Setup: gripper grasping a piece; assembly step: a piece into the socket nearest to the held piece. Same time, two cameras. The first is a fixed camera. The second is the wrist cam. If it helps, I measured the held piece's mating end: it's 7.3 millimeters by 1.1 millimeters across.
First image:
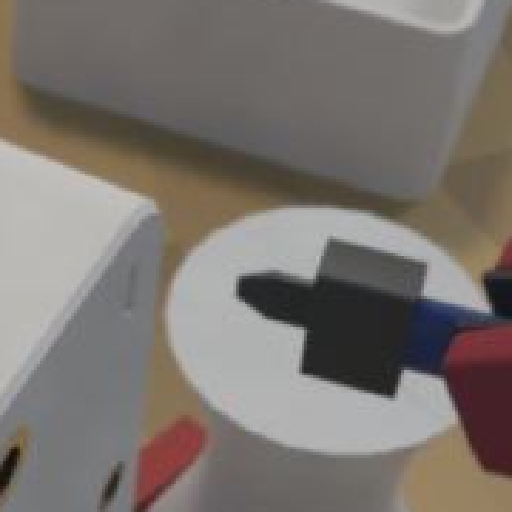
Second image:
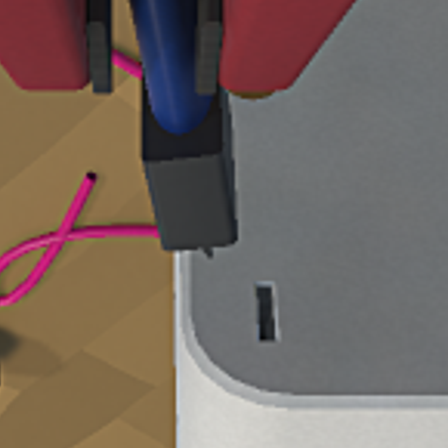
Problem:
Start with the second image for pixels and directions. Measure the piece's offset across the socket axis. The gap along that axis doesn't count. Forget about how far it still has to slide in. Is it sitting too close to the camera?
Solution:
Yes
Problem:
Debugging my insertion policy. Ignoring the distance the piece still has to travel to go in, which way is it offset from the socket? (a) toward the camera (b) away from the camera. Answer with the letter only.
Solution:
a
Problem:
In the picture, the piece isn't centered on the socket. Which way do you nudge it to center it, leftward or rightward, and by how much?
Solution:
Rightward, 6 mm
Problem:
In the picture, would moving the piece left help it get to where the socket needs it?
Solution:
No
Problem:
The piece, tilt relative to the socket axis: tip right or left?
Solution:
right
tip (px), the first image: (236, 285)
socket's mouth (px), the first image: (132, 288)
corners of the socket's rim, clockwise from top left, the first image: (137, 261), (133, 306), (126, 316), (131, 270)
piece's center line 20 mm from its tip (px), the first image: (405, 330)
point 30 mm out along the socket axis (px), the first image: (373, 388)
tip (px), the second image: (209, 245)
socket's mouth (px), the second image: (266, 310)
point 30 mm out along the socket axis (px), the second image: (288, 93)
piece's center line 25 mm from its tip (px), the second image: (173, 51)
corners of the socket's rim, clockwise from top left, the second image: (256, 283), (272, 283), (276, 339), (260, 339)
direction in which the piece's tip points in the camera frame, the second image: [0.16, 0.58, 0.80]
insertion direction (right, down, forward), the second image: [0.00, 0.60, 0.80]
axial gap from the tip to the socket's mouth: 10 mm
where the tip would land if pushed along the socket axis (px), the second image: (206, 311)
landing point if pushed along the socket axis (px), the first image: (156, 253)
